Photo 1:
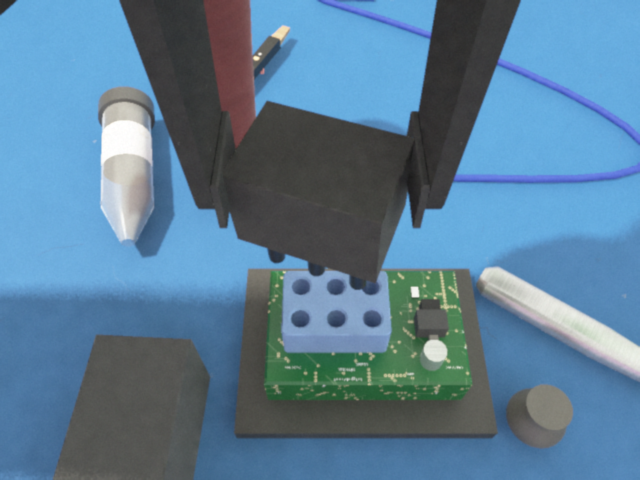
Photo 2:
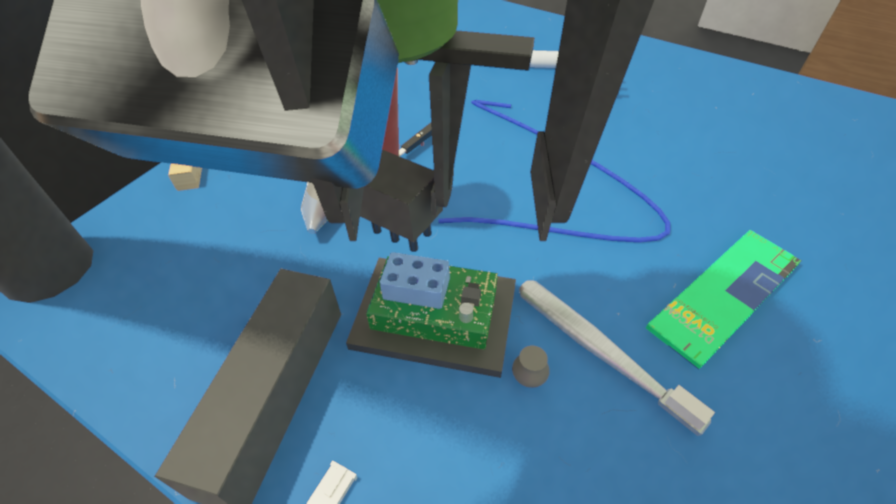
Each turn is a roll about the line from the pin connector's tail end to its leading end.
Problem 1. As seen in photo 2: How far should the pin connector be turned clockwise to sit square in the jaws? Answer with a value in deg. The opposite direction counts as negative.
-22
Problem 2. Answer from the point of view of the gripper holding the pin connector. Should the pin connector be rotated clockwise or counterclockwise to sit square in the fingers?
Counterclockwise
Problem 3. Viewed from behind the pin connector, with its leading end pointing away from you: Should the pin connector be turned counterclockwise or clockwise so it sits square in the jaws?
Counterclockwise
